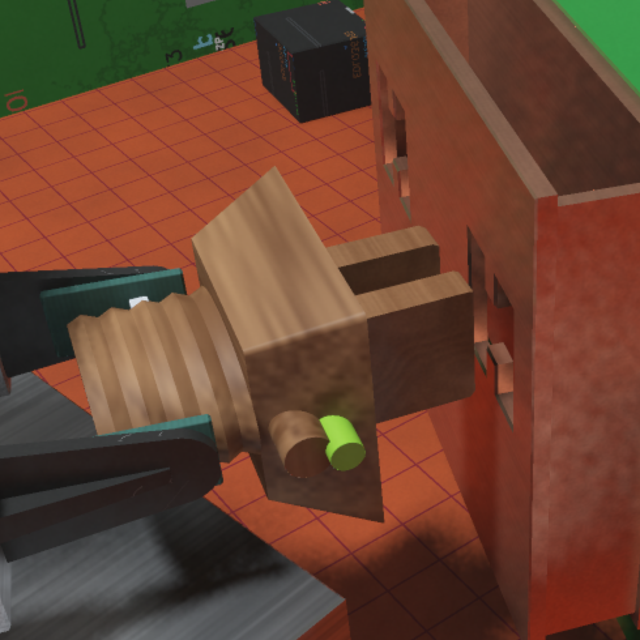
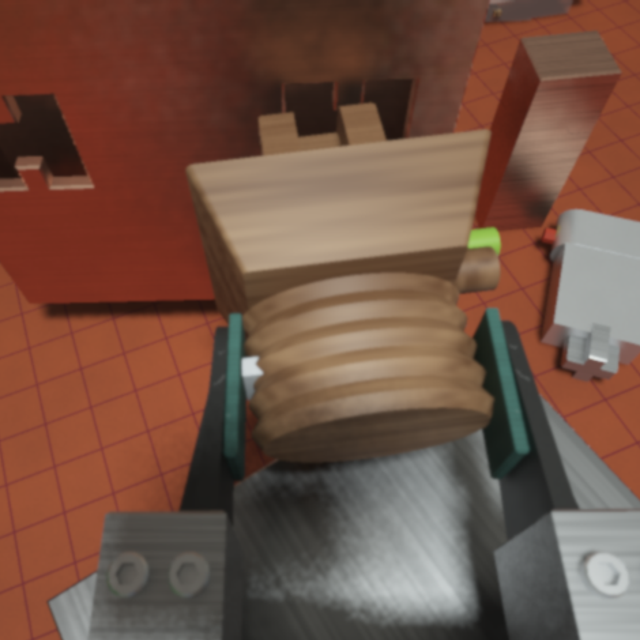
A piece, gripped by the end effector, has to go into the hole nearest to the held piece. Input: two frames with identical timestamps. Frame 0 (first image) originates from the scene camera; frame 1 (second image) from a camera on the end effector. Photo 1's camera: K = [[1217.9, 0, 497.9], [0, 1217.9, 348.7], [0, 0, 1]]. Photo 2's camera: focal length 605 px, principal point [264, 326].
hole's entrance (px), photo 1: [489, 328]
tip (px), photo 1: [450, 309]
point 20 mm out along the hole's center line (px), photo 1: [389, 347]
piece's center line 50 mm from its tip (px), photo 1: [199, 375]
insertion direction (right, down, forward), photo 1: [0.95, -0.19, 0.23]
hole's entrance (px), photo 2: [346, 134]
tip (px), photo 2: [314, 151]
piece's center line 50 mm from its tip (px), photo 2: [354, 337]
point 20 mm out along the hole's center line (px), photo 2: [351, 198]
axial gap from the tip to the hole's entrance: 5.8 mm
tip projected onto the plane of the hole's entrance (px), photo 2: [314, 133]
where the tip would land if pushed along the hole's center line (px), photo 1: [478, 303]
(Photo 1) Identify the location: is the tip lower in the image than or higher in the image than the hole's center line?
higher
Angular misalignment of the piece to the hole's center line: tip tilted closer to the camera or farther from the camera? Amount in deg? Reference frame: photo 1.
farther, 5°
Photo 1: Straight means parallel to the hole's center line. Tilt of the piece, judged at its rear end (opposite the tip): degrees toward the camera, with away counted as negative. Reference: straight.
5°
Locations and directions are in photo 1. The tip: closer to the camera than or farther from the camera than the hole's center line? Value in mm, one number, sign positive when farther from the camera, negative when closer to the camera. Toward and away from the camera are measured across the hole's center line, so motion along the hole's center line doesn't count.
5.7
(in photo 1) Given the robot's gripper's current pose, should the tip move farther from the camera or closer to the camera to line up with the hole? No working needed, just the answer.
closer
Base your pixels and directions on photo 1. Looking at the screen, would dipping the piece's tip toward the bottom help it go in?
Yes
